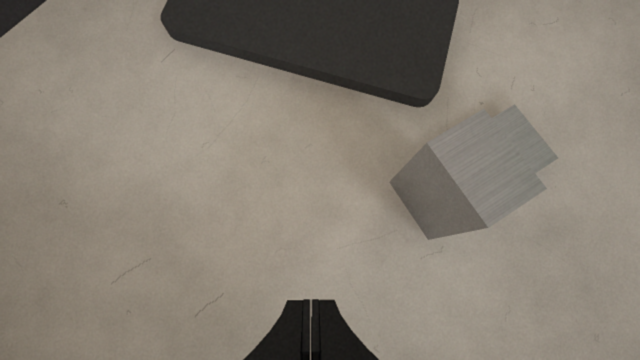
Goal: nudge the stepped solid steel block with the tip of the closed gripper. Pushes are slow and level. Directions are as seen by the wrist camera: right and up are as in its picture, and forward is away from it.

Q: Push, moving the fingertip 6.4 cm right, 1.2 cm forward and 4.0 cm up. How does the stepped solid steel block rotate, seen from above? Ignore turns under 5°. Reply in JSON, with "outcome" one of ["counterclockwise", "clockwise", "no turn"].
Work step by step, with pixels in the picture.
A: The push goes from (310, 313) to (489, 187).
In the picture, it goes mostly right.
The center of mass is at (463, 176). Projected to the push's height, it's at (492, 160).
The push's line passes below the center of mass.
Pushing right, below the center of mass, turns it counterclockwise.
Answer: {"outcome": "counterclockwise"}

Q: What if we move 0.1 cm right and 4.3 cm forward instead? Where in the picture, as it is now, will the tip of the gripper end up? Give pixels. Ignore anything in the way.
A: (316, 274)

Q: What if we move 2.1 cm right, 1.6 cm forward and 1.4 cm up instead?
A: (369, 257)

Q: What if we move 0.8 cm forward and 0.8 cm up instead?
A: (311, 281)

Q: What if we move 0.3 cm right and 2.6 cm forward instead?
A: (319, 286)

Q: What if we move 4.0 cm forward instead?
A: (313, 276)

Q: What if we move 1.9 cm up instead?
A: (310, 254)
